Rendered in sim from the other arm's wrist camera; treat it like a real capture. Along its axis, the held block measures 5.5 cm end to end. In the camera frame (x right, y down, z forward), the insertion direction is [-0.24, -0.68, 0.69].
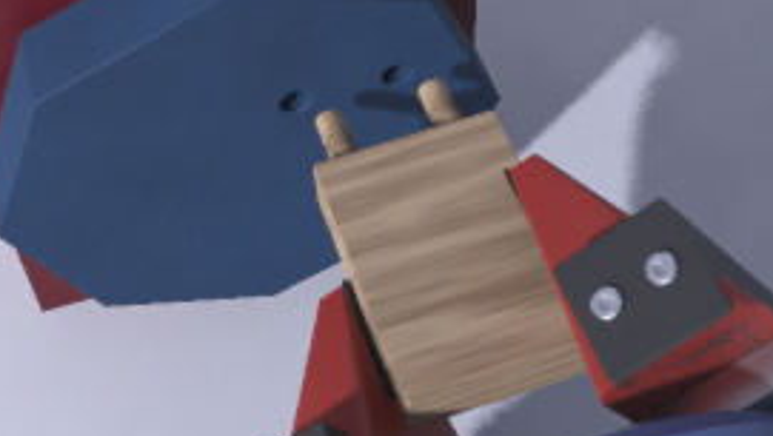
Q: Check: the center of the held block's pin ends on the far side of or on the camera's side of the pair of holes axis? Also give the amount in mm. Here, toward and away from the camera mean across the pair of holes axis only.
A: Camera's side, 1 mm

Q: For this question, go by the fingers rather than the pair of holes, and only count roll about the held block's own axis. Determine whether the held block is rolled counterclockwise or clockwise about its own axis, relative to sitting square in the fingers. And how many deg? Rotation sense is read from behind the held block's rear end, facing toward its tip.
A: Clockwise, 31°

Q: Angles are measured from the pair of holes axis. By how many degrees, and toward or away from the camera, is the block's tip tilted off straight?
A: 2 degrees, away from the camera.

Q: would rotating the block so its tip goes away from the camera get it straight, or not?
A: no

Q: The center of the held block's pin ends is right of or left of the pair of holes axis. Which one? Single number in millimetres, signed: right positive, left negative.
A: +4

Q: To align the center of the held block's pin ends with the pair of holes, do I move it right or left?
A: Left

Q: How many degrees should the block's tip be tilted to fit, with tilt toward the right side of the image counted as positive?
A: 2°
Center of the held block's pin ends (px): [379, 101]
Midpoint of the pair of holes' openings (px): [346, 88]
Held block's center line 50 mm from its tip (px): [496, 353]
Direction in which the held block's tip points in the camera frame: [-0.26, -0.64, 0.72]
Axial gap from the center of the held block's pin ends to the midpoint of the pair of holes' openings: 6 mm
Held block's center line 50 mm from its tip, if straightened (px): [487, 363]
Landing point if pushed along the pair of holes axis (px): [369, 77]
